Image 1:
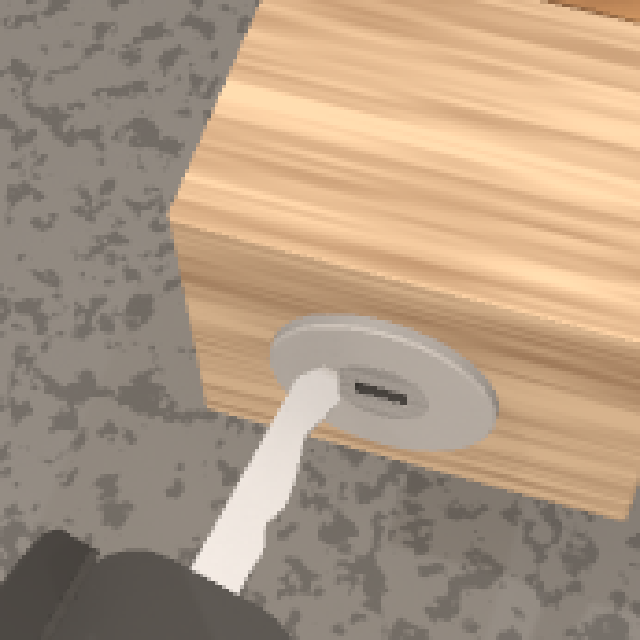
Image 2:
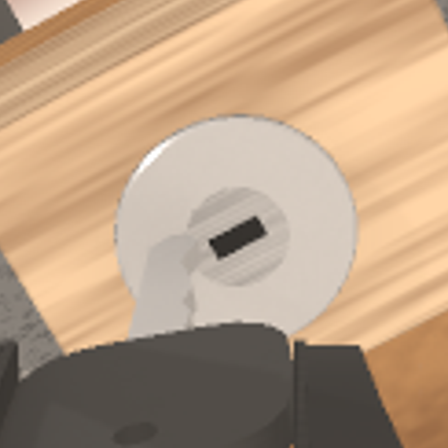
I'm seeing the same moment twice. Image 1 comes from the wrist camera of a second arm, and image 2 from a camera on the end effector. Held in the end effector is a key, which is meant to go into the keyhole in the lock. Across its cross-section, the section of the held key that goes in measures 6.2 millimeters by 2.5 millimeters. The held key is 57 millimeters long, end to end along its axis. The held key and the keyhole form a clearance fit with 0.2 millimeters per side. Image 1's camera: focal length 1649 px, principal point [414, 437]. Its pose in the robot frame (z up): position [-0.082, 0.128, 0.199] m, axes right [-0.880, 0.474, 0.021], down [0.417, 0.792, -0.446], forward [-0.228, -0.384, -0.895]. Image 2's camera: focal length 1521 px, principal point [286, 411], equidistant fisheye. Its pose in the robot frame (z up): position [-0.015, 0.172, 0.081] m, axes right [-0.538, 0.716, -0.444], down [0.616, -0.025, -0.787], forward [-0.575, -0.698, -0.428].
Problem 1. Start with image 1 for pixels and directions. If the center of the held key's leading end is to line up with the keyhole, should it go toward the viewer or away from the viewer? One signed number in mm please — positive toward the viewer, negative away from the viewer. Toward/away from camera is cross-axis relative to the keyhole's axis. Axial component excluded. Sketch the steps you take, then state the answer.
Image 1: tip at [328, 373], keyhole at [380, 393]
Image 2: tip at [179, 244], keyhole at [237, 237]
Let g be the gap along the axis, d the offset away from image 1's camera, and s the offset to the right in image 1
s ≈ -6.6 mm
In image 1 it looks -0.2 mm out along the axis: 0.89 g + 0.45 d + 0.01 s = -0.2
In image 2 it looks -1.3 mm out along the axis: 0.33 g + 0.95 d - 0.01 s = -1.3
Solving: g = 0.7 mm, d = -1.7 mm
So: -1.7
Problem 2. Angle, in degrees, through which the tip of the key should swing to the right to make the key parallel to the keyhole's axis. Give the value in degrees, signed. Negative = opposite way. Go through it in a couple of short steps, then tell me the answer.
Tip at [328, 373]
30 mm back along its center line: [214, 583]
If it were straight, that would be at [247, 598]
The difference has a component of 36.0 px to the left
At about 9.01 px/mm, that's 36.0 / 9.01 = 4.0 mm
Its tail end leans asin(4.0 / 30) = 8° that way, so its tip points to the right
So: -8
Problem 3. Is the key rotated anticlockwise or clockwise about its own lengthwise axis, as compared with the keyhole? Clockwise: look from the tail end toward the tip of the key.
Clockwise
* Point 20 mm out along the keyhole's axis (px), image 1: [330, 538]
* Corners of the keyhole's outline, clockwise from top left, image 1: [354, 380], [406, 394], [406, 405], [355, 391]
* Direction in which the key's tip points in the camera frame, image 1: [0.40, -0.80, 0.45]
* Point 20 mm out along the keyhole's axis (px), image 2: [257, 297]
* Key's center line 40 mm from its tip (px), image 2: [151, 393]
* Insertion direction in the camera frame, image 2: [-0.13, -0.42, 0.90]
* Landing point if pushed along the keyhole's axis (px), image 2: [179, 242]
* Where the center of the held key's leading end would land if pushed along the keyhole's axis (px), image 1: [330, 368]
